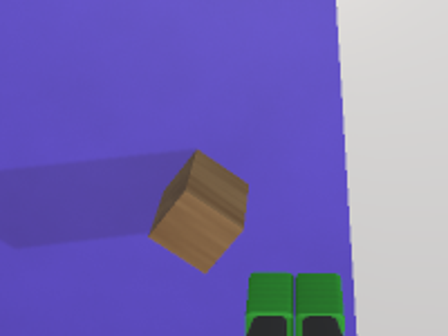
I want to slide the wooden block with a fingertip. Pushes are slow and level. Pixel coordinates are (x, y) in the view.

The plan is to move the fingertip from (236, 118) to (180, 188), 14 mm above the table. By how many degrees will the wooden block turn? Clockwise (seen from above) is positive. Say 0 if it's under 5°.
-46
